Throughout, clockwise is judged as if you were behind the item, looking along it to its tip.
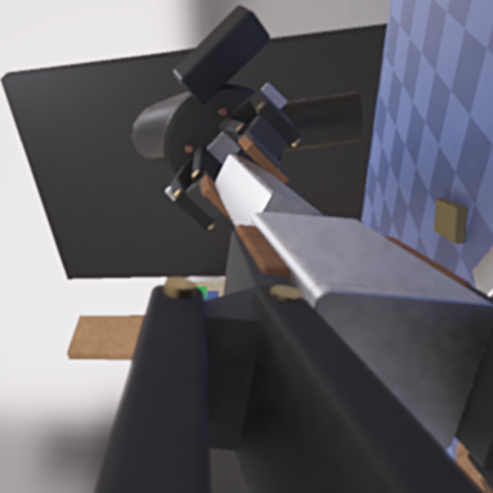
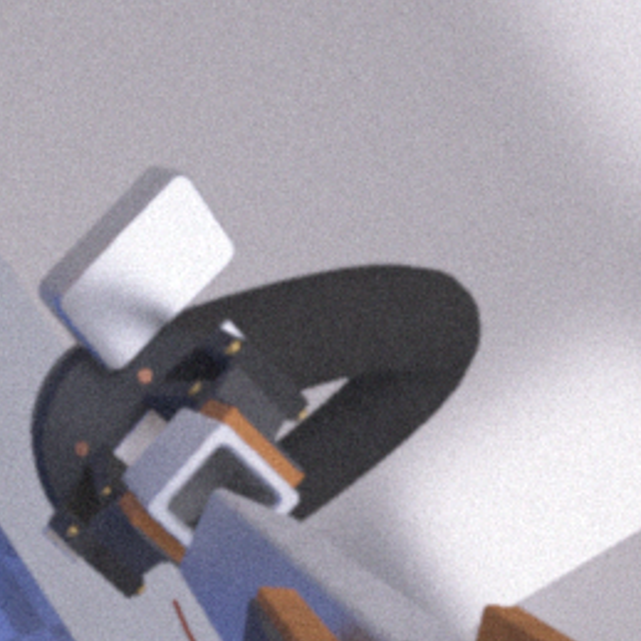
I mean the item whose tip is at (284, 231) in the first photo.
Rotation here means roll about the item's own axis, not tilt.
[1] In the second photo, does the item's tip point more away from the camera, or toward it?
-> Away

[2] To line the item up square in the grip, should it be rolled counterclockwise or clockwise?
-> Counterclockwise

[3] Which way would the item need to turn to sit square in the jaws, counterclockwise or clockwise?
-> Counterclockwise
